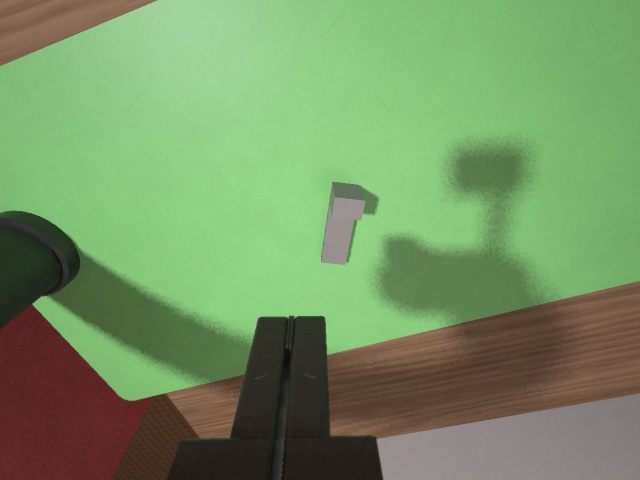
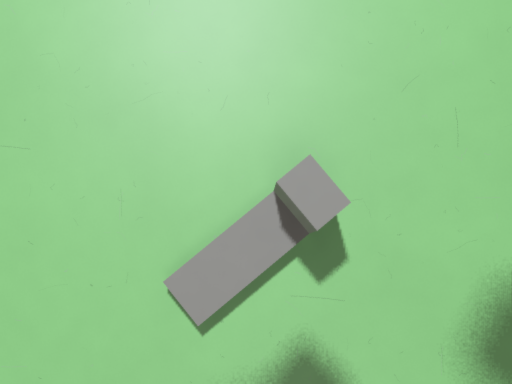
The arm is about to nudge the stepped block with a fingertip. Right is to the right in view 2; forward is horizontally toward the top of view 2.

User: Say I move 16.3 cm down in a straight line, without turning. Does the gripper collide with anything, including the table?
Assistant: No
